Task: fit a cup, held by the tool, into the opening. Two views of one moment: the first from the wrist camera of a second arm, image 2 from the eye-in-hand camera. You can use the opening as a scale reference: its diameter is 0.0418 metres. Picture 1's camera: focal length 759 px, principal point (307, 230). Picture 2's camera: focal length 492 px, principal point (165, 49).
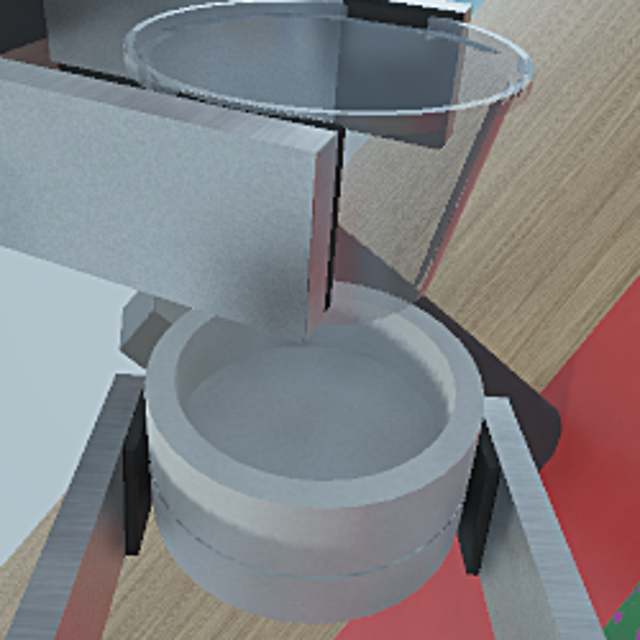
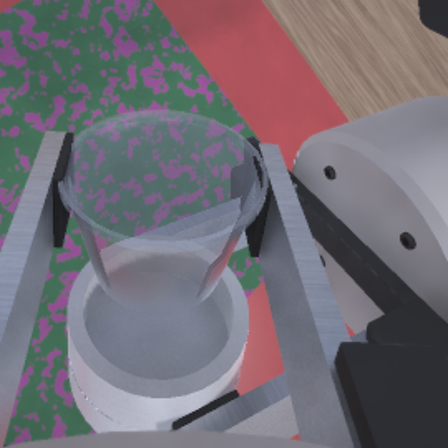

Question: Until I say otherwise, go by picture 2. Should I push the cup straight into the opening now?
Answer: Yes. It's lined up and straight, so slide it straight in.
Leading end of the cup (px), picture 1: (314, 255)
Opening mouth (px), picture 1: (315, 371)
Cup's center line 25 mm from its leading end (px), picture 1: (326, 82)
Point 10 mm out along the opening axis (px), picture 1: (319, 317)
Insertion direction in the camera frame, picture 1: [-0.05, 0.87, 0.50]
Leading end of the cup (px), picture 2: (158, 257)
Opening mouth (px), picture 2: (158, 303)
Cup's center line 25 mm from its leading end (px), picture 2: (162, 180)
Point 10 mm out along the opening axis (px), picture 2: (160, 277)
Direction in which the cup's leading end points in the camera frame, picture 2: [-0.04, 0.91, 0.42]
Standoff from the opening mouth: 19 mm
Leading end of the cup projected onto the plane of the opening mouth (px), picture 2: (154, 308)
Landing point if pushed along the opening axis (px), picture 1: (307, 363)
